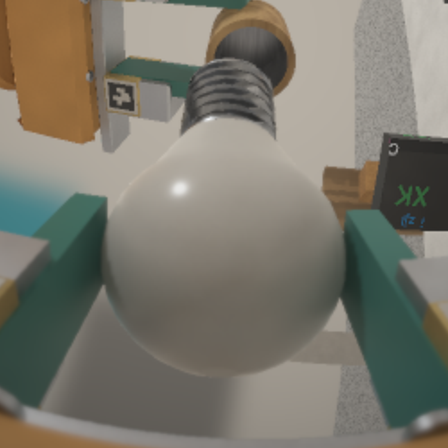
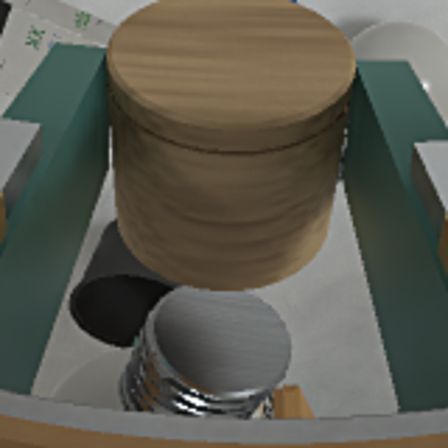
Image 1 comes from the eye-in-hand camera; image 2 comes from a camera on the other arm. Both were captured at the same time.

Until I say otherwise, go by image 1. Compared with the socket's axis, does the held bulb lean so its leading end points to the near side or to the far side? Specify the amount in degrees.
14° to the near side
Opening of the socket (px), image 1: [250, 62]
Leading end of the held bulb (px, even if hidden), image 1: [230, 91]
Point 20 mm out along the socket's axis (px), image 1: [251, 85]
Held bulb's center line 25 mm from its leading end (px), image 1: [227, 152]
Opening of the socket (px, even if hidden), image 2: [223, 211]
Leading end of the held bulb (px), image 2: [222, 335]
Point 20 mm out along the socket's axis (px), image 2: [219, 285]
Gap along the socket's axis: 26.7 mm
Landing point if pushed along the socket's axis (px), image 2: [228, 242]
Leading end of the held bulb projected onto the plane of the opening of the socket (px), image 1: [232, 59]
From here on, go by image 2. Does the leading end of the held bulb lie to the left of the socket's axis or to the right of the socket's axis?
Right
